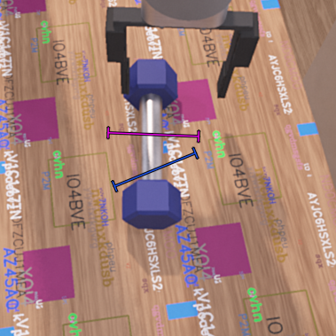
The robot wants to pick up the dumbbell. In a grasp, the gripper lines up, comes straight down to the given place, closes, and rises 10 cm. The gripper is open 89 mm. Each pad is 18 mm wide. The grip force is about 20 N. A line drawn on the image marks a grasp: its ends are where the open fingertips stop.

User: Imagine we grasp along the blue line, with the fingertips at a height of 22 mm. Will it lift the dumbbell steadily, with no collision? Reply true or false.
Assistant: false
